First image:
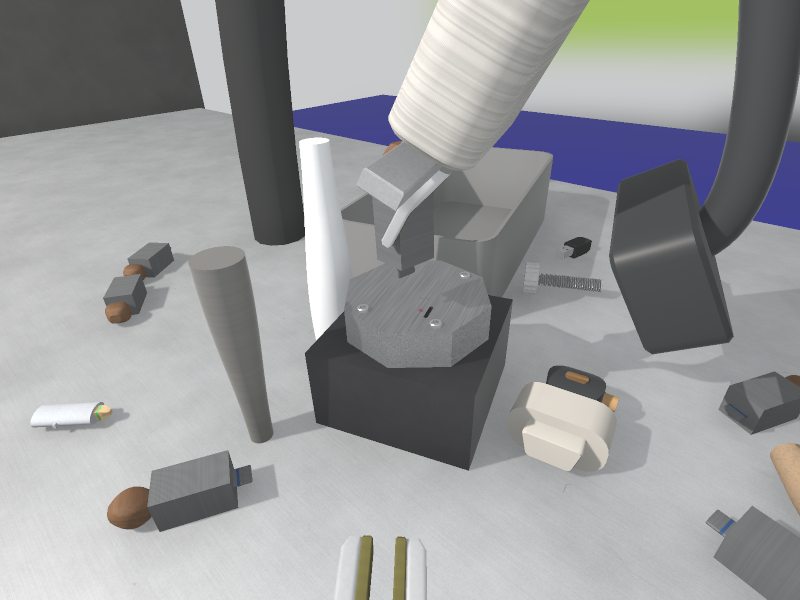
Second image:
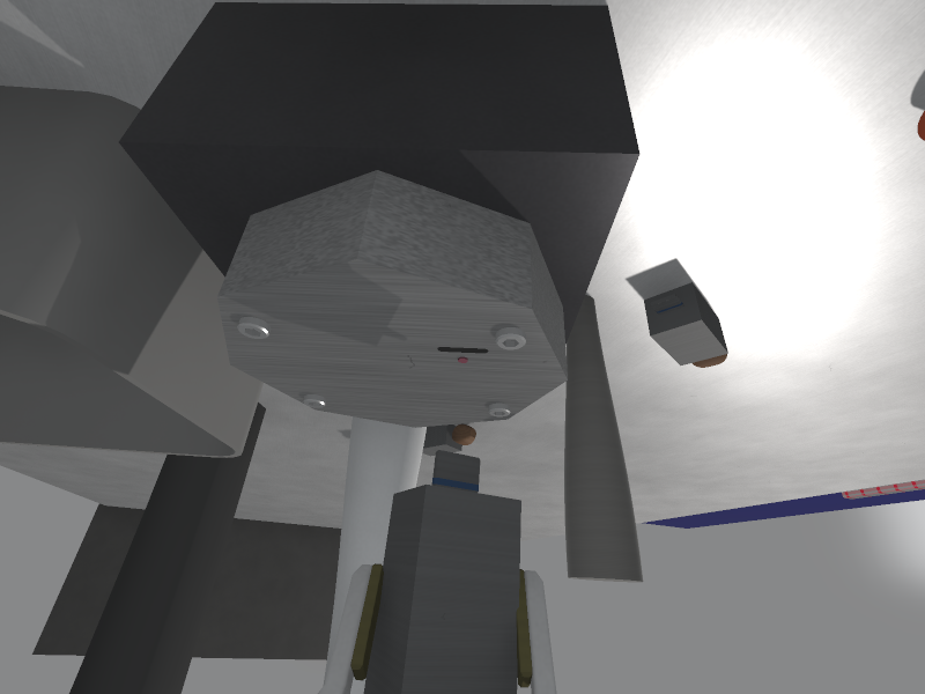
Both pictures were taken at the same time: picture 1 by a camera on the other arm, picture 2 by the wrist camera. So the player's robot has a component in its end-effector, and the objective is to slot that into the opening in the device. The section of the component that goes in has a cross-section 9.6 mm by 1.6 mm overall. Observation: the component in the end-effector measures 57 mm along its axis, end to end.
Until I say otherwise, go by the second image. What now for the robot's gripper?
Swing the component's back end 2.4 degrees closer to the camera, pivoting on its tip. Twist it 27.8 degrees counterclockwise, as seen from its back end. Shift the component 10.7 mm closer to the camera. Then push it straight in.
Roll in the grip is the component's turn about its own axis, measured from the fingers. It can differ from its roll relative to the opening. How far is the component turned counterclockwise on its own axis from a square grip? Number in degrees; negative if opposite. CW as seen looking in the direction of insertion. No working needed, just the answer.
-27.7
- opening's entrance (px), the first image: (428, 312)
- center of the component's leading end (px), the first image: (406, 274)
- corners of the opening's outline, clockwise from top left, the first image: (430, 306), (433, 307), (426, 318), (422, 317)
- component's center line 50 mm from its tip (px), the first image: (400, 161)
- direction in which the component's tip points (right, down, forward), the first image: [0.05, 0.87, 0.49]
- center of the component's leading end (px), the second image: (458, 454)
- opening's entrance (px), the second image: (462, 350)
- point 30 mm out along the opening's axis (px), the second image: (451, 514)
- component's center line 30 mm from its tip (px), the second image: (442, 636)
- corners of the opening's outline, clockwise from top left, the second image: (437, 346), (488, 348), (487, 353), (438, 351)
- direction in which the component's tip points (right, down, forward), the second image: [0.09, -0.89, 0.45]
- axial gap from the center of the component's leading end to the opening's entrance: 17.5 mm
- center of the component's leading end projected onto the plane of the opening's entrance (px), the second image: (463, 374)
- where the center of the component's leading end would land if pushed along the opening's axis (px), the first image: (406, 307)
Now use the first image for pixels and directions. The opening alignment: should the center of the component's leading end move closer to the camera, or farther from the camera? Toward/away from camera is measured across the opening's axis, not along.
closer
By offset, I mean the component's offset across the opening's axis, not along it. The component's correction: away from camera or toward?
Toward the camera.
